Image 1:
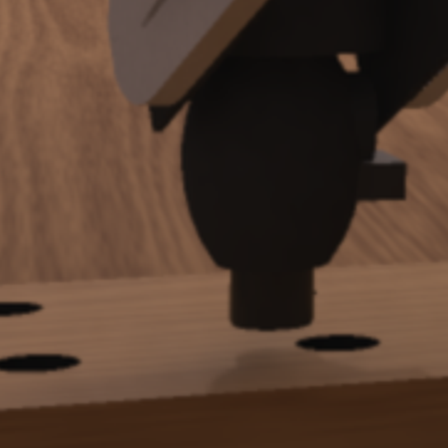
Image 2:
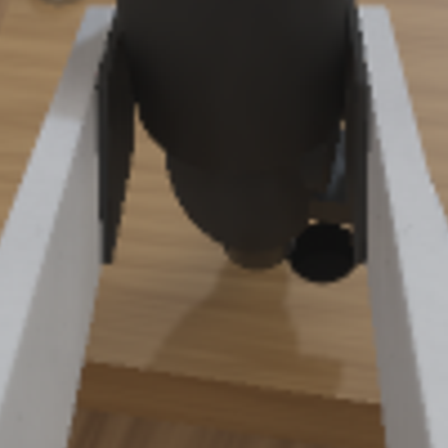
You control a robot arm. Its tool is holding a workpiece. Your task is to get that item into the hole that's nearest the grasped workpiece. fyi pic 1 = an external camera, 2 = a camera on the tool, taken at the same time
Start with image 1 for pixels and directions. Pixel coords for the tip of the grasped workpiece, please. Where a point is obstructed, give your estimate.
(271, 323)

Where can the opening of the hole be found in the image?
(337, 342)

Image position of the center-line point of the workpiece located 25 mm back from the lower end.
(274, 46)

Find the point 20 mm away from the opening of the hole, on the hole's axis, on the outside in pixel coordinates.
(340, 125)

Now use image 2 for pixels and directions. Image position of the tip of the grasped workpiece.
(259, 242)

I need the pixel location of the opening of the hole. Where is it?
(323, 252)

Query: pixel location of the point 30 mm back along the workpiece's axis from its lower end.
(237, 52)

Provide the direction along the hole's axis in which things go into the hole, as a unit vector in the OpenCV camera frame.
[0.06, 0.63, 0.77]

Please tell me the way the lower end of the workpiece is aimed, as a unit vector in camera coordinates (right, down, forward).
[0.06, 0.63, 0.77]

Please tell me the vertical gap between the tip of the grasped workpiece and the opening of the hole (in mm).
2.5 mm

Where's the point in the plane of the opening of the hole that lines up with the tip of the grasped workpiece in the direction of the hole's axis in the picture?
(260, 255)

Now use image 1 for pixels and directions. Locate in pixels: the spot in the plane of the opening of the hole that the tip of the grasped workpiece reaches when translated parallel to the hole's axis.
(271, 350)

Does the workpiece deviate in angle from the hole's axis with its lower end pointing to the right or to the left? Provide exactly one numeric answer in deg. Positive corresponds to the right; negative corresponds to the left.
0

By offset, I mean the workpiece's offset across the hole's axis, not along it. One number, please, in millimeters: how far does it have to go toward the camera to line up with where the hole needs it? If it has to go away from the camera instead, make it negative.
-2.8 mm

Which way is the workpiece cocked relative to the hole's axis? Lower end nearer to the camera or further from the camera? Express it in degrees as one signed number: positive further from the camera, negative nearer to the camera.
0

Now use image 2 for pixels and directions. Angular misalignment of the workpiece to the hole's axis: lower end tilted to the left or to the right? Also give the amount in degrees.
0 deg
